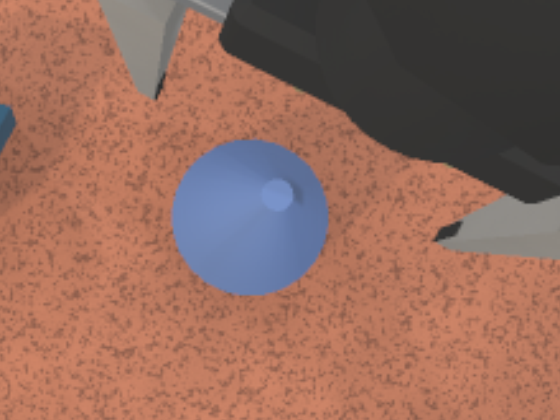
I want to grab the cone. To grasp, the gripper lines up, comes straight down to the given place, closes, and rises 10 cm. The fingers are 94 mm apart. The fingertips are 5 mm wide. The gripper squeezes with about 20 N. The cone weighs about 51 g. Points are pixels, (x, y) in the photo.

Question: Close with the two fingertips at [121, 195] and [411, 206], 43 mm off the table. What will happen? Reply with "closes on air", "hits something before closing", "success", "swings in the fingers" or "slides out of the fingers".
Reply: success
